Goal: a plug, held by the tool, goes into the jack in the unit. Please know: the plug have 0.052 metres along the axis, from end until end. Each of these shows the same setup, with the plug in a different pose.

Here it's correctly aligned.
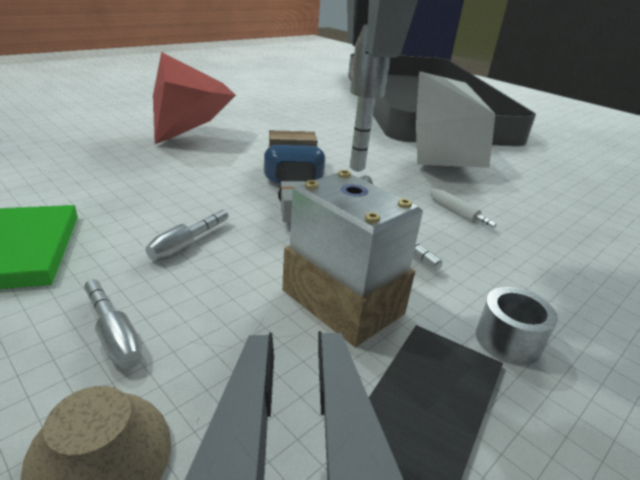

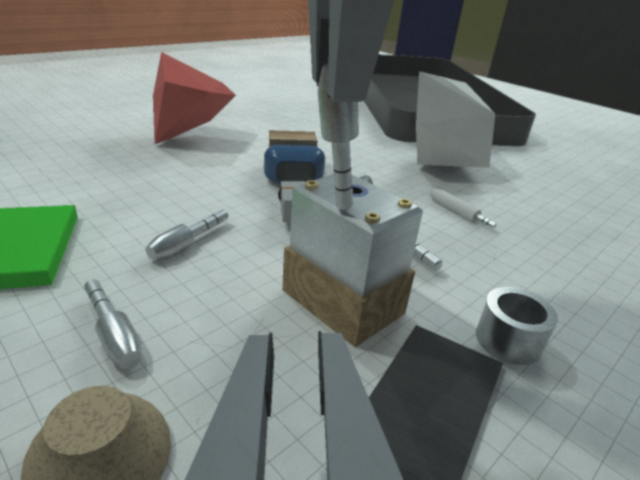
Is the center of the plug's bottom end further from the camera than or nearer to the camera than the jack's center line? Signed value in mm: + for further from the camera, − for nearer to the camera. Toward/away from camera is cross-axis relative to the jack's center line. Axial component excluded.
-17
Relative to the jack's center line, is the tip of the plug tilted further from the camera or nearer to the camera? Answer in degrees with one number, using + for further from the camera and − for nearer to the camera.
8
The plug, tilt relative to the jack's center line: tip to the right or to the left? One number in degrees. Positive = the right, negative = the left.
8
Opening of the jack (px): [354, 190]
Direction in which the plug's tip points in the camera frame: [0.09, 0.76, 0.64]
